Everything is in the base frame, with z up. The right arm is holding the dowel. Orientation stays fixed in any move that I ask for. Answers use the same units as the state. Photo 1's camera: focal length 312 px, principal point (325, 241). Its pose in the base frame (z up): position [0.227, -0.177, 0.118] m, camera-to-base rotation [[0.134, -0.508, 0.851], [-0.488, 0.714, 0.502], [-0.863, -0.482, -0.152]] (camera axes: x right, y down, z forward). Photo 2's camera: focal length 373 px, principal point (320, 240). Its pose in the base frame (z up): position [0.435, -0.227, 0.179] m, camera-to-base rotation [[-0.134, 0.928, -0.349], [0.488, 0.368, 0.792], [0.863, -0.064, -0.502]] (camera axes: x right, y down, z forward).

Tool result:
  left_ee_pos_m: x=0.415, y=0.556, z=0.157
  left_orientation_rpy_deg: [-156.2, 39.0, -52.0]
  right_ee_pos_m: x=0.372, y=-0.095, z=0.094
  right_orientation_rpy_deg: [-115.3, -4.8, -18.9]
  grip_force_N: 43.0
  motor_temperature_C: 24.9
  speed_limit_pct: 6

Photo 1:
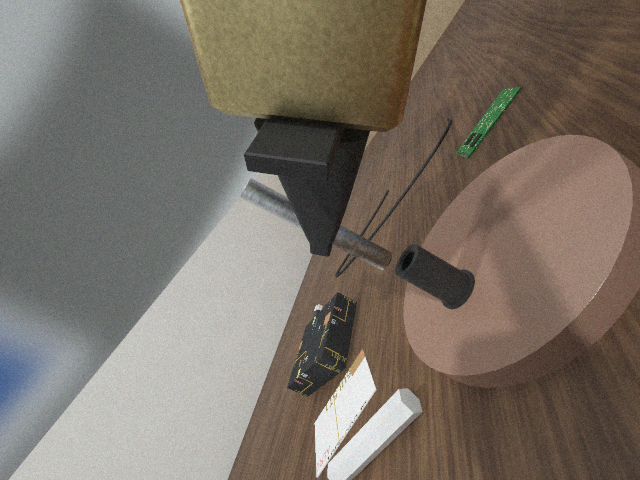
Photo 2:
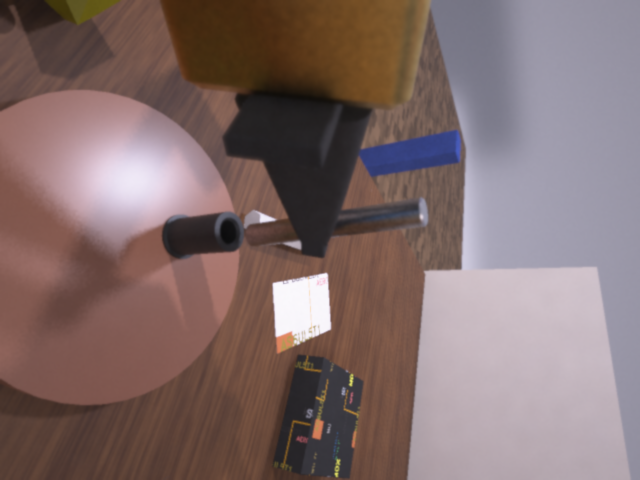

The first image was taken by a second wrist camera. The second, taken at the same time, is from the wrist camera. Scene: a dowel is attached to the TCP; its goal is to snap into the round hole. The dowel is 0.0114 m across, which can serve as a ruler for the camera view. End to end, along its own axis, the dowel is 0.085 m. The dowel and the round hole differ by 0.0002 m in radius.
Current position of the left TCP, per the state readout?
x=0.415, y=0.556, z=0.157

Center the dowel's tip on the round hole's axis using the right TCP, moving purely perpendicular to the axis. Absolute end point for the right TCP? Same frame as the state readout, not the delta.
x=0.372, y=-0.102, z=0.094

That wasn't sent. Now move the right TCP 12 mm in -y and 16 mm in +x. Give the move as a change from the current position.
x=0.016, y=-0.012, z=0.000

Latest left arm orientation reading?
[-156.2, 39.0, -52.0]
